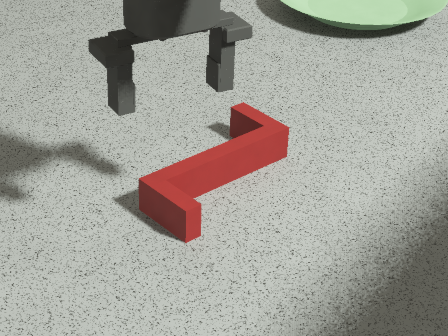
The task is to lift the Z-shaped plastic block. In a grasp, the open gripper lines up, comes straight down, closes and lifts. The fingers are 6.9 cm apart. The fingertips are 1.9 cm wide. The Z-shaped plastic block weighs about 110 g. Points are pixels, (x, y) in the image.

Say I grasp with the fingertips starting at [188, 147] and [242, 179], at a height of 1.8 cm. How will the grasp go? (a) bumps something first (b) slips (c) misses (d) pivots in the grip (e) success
e
